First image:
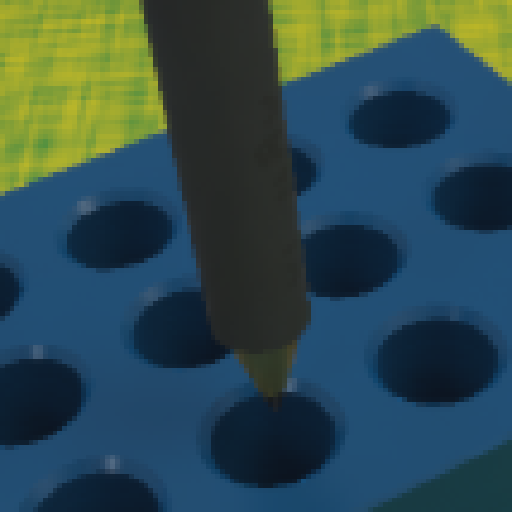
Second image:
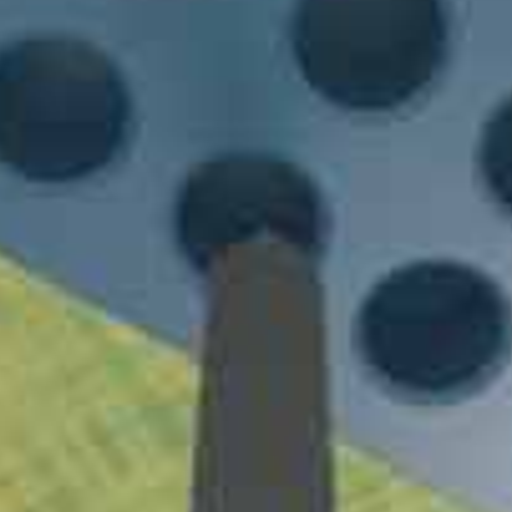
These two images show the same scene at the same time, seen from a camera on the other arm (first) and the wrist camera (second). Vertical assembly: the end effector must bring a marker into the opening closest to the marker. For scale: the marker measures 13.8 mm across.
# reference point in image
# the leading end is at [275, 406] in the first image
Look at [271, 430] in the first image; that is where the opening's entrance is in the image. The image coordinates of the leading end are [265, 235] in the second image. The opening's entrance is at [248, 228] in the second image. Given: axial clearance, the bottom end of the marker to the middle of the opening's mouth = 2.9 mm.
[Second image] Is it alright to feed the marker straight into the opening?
No. Shift the marker 2.2 mm left. Then guide it straight in.
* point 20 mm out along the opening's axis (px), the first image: [253, 330]
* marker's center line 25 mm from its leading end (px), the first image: [253, 275]
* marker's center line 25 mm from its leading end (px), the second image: [264, 317]
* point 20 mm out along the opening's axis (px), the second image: [246, 291]
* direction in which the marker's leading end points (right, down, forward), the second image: [0.00, -0.49, 0.87]
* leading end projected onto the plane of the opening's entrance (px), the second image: [265, 227]
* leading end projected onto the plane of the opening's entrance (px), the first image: [278, 420]
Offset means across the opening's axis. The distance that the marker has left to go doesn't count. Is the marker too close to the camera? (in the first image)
No.
